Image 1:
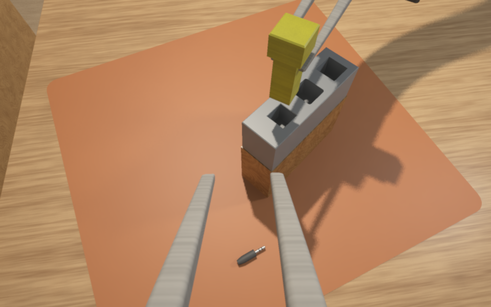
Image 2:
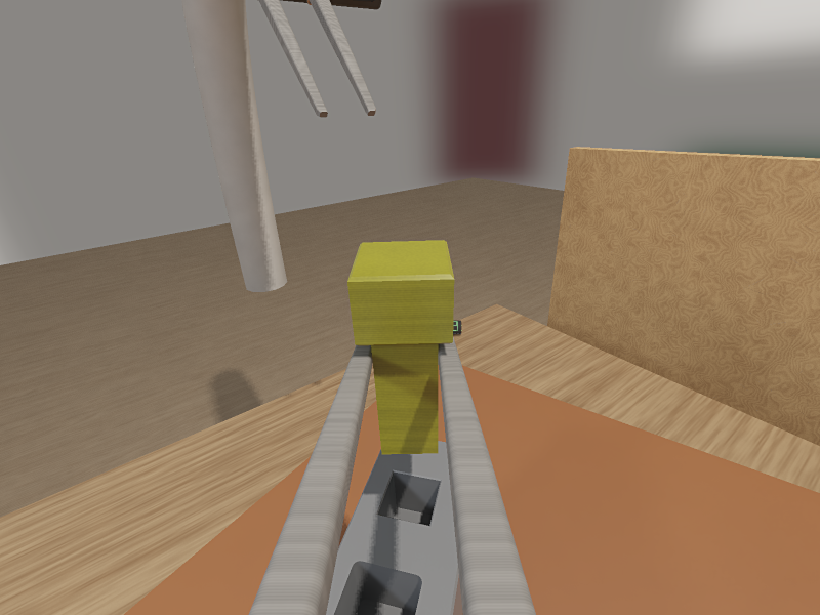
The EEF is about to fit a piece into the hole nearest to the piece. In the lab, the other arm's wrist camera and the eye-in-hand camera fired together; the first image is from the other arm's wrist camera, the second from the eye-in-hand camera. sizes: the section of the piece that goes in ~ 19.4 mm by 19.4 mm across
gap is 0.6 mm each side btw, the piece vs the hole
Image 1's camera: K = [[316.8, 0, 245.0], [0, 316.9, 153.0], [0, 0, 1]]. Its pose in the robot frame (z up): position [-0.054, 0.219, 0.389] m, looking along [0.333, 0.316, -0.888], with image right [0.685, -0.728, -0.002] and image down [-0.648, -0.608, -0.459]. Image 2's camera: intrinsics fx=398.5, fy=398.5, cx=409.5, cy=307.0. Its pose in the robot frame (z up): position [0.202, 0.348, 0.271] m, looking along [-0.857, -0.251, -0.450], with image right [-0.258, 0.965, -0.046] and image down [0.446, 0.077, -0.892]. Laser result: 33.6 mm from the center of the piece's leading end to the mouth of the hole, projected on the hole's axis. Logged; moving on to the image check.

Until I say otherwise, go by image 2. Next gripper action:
Swing the piece's tail end 3° further from the camera, pivoting on its bottom. Turn it 14° clockwise, as seen from its tail end. Shift the piece 1.5 mm to the left. Then slide it straight in.
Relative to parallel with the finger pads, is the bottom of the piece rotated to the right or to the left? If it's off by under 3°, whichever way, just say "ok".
ok
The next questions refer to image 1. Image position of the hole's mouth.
x=281, y=115
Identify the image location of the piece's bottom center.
x=283, y=94
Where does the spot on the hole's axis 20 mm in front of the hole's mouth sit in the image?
x=283, y=103
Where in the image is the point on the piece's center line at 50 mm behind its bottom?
x=291, y=49
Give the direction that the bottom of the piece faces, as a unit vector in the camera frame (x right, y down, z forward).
[-0.01, 0.50, 0.87]
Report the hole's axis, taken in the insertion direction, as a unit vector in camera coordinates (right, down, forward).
[0.00, 0.46, 0.89]
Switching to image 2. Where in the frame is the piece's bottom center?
x=410, y=432
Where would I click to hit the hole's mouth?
x=410, y=496
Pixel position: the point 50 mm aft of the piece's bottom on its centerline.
x=404, y=314
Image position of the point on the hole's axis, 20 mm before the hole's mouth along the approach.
x=407, y=460
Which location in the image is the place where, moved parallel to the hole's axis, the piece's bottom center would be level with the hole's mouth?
x=413, y=494
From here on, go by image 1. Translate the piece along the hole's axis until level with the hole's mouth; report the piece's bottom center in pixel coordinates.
x=280, y=115
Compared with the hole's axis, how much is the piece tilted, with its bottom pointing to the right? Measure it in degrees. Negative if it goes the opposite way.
0
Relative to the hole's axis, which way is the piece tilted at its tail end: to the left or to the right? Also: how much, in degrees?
0°
